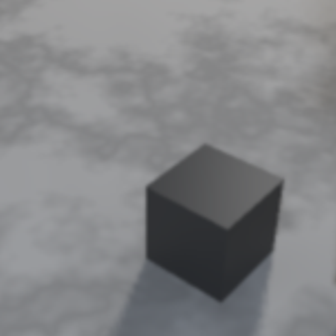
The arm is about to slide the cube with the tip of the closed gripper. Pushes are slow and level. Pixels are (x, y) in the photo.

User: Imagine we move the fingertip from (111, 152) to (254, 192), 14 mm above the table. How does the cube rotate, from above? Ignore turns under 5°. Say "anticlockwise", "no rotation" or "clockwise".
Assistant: clockwise
